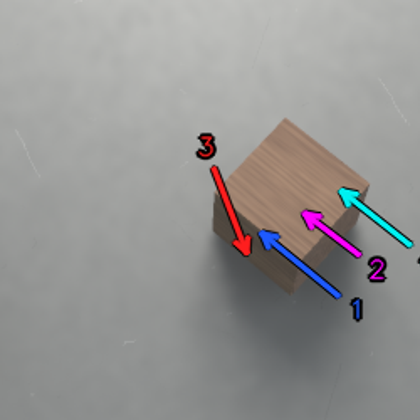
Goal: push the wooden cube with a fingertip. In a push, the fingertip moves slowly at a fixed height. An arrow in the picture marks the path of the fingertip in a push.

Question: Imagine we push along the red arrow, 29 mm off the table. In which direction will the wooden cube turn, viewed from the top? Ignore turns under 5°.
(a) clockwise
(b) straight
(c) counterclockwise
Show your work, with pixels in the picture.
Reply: The push goes from (213, 168) to (246, 252).
In the picture, it goes mostly down.
The center of mass is at (288, 208).
The push's line passes left of the center of mass.
Pushing down, left of the center of mass, turns it counterclockwise.
Answer: c
